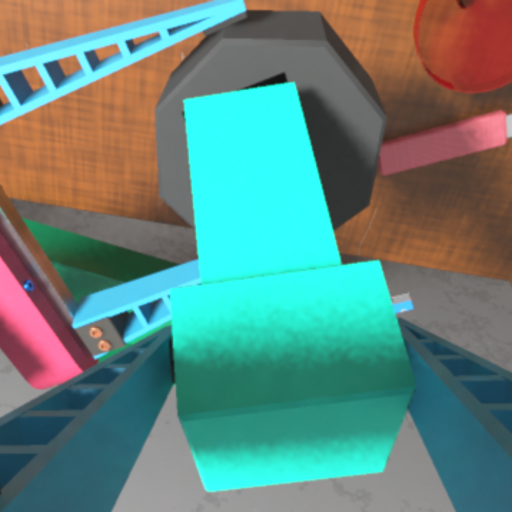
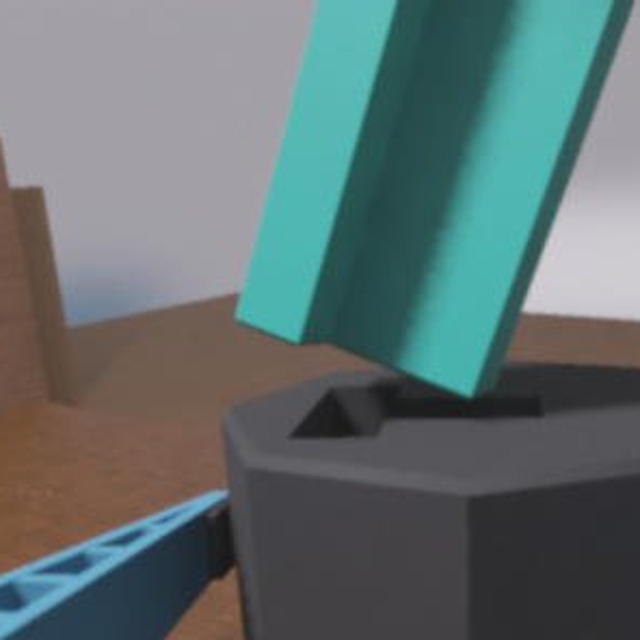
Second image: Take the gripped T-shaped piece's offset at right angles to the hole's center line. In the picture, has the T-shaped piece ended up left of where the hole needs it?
Yes
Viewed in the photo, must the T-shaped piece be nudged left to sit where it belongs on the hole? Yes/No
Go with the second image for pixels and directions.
No
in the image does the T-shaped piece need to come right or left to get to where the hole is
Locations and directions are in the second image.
right
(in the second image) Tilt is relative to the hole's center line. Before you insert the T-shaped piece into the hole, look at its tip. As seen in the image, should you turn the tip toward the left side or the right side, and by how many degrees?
The right side, 20.0 degrees
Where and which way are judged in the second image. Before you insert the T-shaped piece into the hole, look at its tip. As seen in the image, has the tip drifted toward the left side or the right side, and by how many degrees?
The left side, 20.0 degrees
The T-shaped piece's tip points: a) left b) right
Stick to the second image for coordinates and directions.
a
